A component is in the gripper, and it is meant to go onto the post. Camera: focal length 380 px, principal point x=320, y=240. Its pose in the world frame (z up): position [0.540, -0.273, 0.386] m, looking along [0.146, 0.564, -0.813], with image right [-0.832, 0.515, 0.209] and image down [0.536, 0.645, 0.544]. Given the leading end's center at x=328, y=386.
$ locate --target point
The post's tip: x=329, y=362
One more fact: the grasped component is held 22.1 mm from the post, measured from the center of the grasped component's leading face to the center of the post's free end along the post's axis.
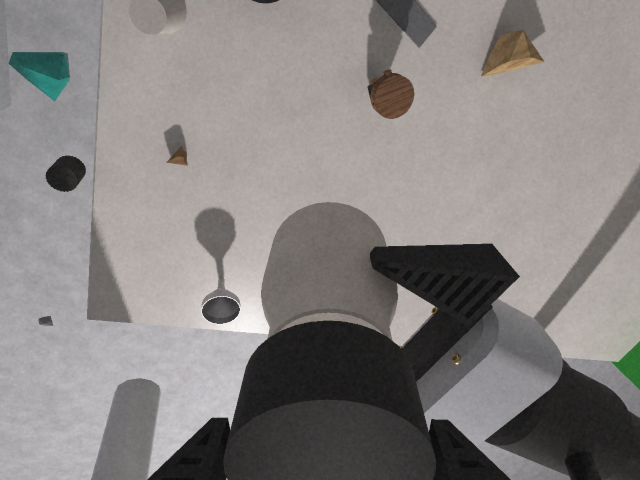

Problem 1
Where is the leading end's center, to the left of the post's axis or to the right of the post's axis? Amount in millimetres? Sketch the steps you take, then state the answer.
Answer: Leading end at x=328, y=386, post at x=329, y=362
Gap along the axis ≈ 22.1 mm
Pushed straight on, it lands at x=328, y=341
Its miss has a component of 0.7 px to the left
Scale that way ≈ 2.44 px/mm
Offset = 0.7 / 2.44 = 0.3 mm
Answer: 0.3 mm left
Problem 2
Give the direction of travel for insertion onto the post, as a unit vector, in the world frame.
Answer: [-0.14, 0.20, -0.97]
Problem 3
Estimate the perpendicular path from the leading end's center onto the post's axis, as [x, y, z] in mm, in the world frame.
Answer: [5.8, 9.7, 1.2]
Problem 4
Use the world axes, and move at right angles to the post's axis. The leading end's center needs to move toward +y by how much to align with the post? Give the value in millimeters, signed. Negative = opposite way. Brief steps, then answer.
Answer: Move to the right ≈ 0.3 mm, along [-0.84, 0.50, 0.22]
Move away from the viewer ≈ 11.4 mm, along [0.53, 0.84, 0.10]
y: 0.3 × 0.5 + 11.4 × 0.84 = 9.7 mm
Answer: 9.7
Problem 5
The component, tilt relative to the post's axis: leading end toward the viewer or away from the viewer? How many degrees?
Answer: 0°
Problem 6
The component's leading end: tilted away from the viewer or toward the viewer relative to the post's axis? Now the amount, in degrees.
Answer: 0°
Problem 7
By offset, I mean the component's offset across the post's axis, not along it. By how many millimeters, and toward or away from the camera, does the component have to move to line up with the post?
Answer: 11.4 mm away from the camera.
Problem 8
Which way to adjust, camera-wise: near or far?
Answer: Far.
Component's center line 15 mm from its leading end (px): x=329, y=424
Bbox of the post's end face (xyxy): [267, 312, 392, 404]
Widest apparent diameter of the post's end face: 126 px
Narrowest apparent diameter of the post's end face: 92 px
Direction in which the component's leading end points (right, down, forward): [0.02, -0.47, 0.88]
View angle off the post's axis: 46°
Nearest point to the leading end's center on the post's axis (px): x=329, y=408
